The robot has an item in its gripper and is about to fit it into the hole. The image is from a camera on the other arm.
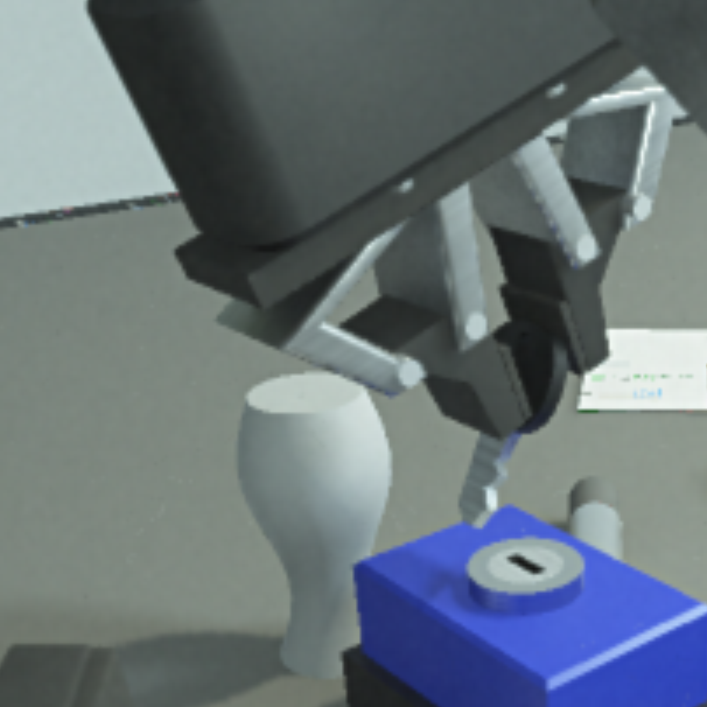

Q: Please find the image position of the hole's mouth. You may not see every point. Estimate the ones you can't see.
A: [525, 564]

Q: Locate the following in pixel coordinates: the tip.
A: [472, 525]

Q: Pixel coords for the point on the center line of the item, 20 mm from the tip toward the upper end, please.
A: [503, 428]

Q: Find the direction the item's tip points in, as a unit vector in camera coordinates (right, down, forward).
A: [-0.32, 0.93, 0.17]

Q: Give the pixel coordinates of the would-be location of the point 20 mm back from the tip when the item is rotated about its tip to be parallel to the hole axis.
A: [466, 430]

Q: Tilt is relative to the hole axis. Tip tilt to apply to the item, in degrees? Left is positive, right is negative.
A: -21°

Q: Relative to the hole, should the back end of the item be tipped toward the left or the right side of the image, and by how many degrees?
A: Toward the left side, 21 degrees

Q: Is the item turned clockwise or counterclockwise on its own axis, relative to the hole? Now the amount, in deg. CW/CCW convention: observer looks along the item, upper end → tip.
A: Hard to tell from this view: probably between 15° clockwise and 20° counterclockwise. A closer look or another angle would help.

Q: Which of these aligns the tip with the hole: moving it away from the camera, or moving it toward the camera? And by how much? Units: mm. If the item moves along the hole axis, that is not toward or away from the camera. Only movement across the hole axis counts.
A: 1.8 mm toward

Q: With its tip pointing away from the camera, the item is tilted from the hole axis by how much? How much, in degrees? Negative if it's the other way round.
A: -16

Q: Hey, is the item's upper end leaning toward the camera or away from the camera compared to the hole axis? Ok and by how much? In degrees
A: 16° away
